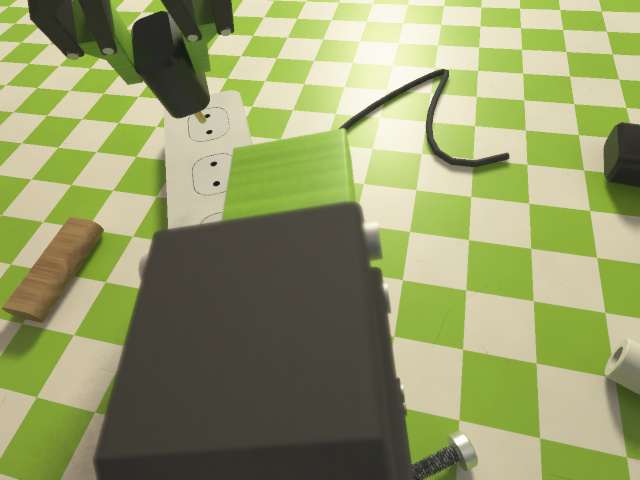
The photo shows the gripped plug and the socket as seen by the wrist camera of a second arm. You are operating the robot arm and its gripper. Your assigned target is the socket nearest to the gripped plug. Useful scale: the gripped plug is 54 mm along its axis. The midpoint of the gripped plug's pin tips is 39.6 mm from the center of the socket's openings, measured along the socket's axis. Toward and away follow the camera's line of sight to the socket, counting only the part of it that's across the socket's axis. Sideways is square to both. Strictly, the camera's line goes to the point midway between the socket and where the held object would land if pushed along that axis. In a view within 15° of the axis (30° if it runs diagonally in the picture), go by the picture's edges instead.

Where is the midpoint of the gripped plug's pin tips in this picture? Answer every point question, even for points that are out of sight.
(201, 109)
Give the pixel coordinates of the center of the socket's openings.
(215, 173)
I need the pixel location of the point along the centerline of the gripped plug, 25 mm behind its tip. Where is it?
(181, 80)
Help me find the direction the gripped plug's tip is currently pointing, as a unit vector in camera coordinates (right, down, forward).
[0.19, 0.37, 0.91]
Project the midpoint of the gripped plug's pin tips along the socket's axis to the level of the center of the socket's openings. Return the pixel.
(218, 157)
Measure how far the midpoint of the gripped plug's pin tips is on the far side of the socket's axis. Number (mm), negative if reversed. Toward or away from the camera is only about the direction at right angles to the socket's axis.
+14
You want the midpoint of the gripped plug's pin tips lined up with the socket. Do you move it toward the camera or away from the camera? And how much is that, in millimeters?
14 mm toward
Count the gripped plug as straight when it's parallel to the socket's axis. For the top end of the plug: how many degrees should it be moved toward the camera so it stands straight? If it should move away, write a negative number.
-10°
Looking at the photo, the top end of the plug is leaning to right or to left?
left
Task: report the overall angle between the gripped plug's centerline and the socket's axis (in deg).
15
